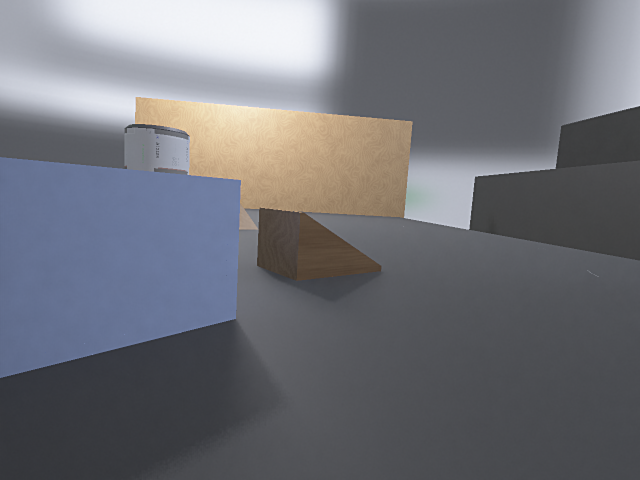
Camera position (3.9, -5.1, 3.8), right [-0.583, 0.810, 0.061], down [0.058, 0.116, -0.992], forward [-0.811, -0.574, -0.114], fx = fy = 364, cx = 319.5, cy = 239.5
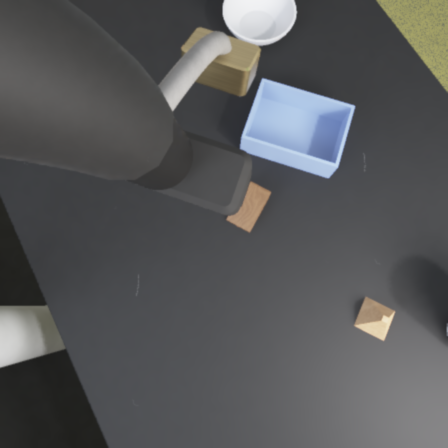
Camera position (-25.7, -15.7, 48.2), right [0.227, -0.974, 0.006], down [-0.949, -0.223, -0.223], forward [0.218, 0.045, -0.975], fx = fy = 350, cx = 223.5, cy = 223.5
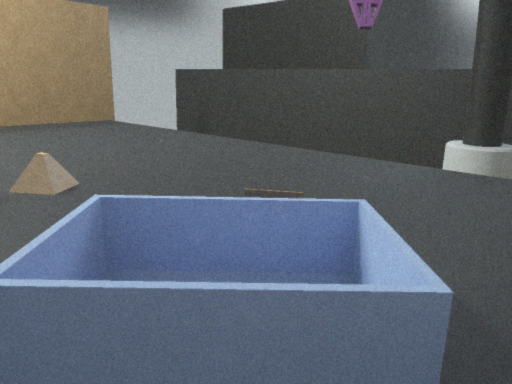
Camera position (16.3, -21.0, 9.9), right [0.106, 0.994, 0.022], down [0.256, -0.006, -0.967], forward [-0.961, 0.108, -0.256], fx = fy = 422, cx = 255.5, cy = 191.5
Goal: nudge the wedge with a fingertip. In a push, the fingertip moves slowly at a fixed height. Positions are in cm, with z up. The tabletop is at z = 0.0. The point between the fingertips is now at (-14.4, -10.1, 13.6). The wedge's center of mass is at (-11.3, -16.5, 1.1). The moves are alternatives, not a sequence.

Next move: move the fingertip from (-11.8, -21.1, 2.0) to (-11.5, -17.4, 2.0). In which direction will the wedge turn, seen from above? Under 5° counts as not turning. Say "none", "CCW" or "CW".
none

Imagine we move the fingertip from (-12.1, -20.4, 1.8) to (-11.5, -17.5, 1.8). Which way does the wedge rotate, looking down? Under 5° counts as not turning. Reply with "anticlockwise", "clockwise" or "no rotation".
no rotation

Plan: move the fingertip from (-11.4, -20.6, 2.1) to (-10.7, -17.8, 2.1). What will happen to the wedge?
It slides, and turns counterclockwise by about 15° (seen from above).

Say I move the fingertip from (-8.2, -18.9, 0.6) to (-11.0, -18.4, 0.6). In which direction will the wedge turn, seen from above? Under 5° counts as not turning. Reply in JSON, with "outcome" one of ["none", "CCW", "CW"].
{"outcome": "CW"}

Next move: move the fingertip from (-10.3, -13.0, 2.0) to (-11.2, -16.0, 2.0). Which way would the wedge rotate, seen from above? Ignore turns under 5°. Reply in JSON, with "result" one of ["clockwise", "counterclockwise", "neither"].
{"result": "neither"}
